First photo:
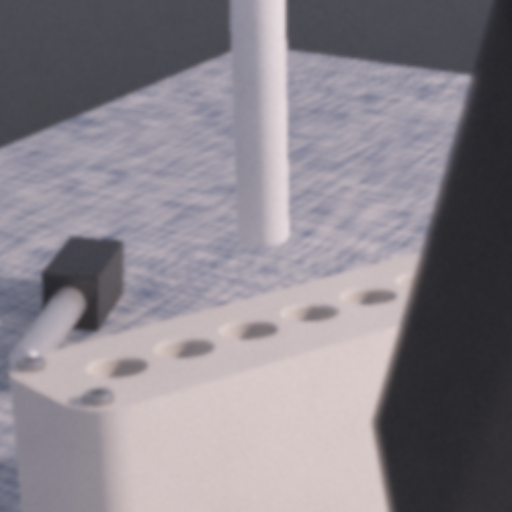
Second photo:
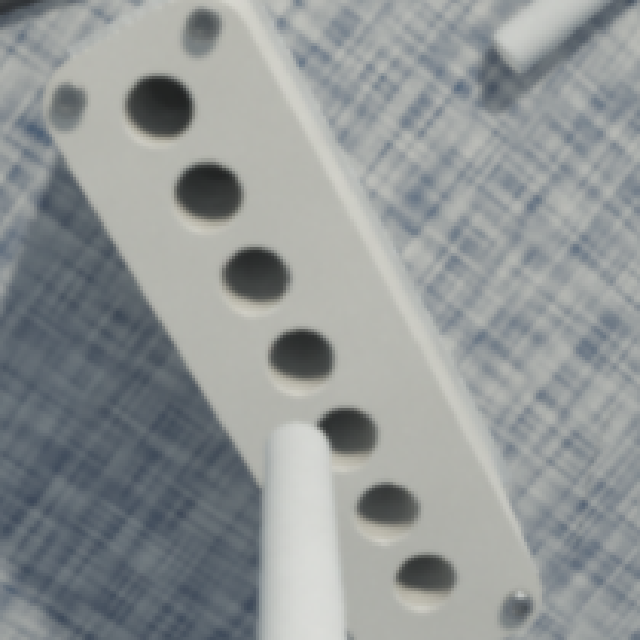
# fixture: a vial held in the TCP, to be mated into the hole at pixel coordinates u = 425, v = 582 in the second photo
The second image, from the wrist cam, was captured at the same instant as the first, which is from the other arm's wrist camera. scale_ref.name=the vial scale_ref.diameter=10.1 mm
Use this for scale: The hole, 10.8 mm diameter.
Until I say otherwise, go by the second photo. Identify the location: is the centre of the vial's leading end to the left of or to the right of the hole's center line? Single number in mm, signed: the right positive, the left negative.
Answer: -17.2
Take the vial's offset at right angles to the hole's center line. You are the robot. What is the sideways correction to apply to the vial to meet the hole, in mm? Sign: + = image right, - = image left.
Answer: +17.2 mm
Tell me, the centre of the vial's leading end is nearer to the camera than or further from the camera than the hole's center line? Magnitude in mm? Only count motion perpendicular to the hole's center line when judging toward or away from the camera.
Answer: Nearer, 35.4 mm
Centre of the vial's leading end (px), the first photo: [262, 241]
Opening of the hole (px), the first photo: [117, 367]
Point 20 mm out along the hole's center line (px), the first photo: [110, 263]
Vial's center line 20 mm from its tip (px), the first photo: [260, 140]
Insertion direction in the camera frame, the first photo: [0.08, 0.92, 0.39]
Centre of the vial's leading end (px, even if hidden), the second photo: [296, 450]
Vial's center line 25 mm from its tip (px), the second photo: [298, 522]
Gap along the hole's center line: 15.4 mm
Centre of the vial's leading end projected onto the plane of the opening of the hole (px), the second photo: [294, 414]
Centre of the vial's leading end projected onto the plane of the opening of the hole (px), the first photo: [264, 315]
